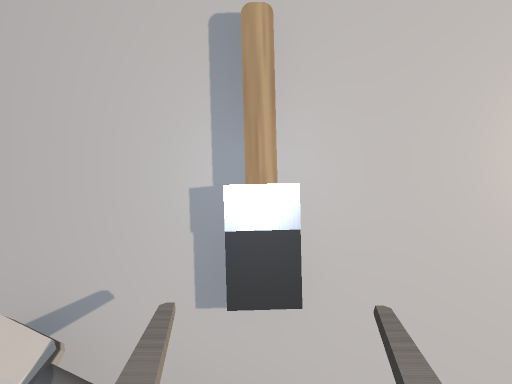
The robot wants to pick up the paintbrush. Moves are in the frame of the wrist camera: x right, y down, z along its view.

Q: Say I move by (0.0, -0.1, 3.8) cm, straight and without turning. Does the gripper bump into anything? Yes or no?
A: No
